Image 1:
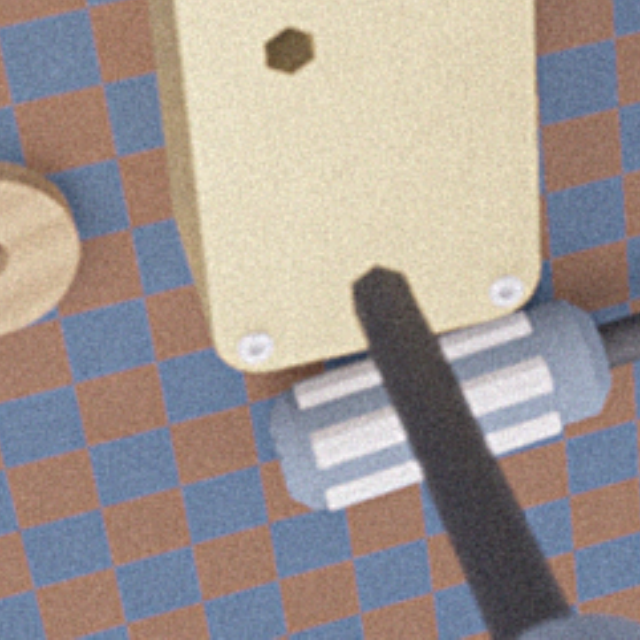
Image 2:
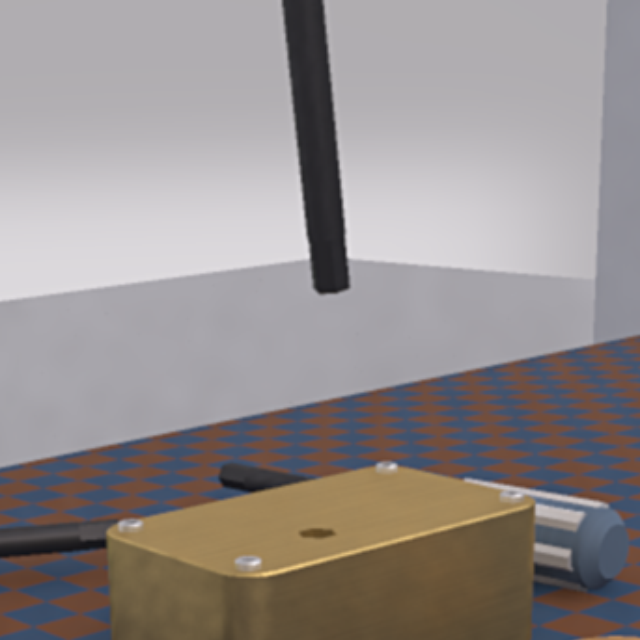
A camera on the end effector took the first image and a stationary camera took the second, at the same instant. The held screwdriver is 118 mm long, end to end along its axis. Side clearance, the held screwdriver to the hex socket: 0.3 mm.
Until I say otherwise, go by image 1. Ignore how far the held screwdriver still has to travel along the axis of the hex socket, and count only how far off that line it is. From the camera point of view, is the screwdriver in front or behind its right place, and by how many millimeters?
Behind, 2.6 mm
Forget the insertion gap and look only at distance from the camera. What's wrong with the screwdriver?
Too far from the camera.
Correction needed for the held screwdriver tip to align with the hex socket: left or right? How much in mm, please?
1.9 mm right
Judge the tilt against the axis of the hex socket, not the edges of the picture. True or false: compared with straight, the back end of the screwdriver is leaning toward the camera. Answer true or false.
true
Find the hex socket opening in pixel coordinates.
(289, 51)
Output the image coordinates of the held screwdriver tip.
(377, 290)
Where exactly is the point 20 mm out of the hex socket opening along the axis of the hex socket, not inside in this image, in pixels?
(328, 136)
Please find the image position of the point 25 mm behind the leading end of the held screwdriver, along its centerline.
(434, 413)
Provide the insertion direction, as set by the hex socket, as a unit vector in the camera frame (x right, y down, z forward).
[-0.28, -0.42, 0.86]
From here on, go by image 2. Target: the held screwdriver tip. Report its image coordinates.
(331, 290)
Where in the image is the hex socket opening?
(317, 533)
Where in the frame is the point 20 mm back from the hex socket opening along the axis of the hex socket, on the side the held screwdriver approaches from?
(316, 430)
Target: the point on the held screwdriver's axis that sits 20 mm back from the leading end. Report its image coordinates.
(320, 180)
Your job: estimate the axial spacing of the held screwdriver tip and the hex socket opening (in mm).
45.8
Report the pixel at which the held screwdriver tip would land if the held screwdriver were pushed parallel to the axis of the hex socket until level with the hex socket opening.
(332, 531)
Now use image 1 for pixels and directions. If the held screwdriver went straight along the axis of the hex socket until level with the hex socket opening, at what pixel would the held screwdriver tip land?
(283, 72)
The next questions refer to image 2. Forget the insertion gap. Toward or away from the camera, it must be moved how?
Toward the camera
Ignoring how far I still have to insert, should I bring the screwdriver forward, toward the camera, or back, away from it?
I should bring it forward.
